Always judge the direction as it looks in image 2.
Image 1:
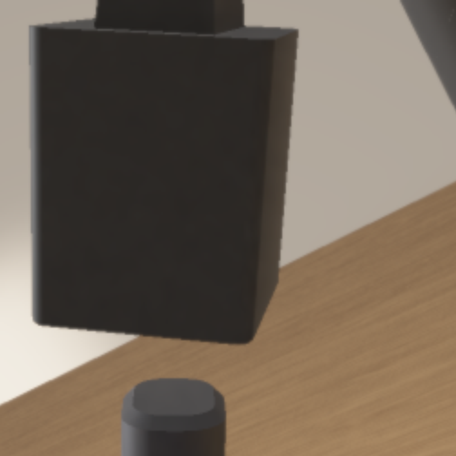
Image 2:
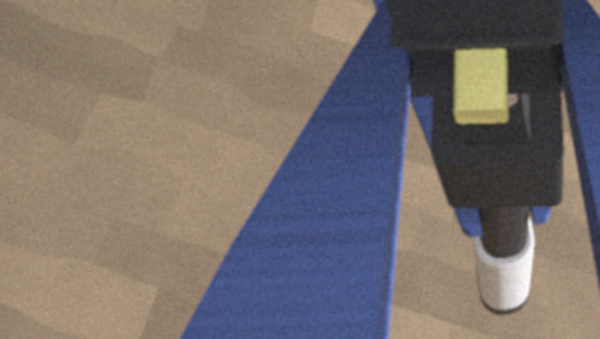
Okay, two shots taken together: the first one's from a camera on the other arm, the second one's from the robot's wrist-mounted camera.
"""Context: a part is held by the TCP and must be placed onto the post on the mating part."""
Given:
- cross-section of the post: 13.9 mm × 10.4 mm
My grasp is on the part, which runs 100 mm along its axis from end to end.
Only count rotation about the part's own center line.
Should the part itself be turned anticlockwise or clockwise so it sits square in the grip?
Anticlockwise
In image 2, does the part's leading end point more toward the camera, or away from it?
Away
